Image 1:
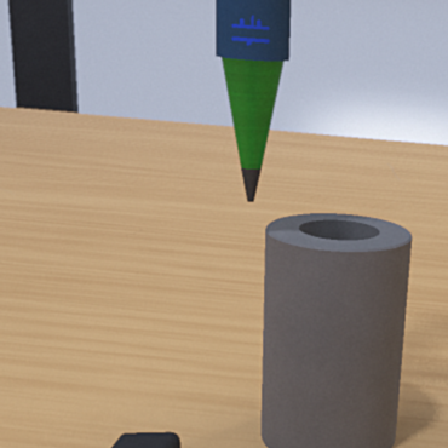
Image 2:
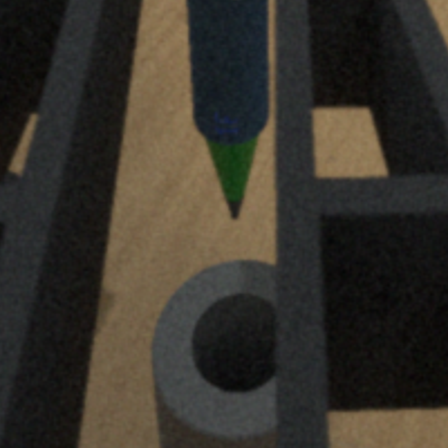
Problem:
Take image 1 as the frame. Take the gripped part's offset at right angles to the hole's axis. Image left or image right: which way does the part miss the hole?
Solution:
Image left

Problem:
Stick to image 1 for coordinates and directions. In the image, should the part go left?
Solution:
No

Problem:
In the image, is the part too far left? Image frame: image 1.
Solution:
Yes

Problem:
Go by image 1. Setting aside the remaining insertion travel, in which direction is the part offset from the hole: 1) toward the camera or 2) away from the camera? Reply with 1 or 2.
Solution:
1

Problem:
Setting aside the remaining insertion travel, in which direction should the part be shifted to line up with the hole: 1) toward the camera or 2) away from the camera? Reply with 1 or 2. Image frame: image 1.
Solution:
2

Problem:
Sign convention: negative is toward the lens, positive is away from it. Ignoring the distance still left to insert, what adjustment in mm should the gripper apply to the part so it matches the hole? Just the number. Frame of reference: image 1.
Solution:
5.8
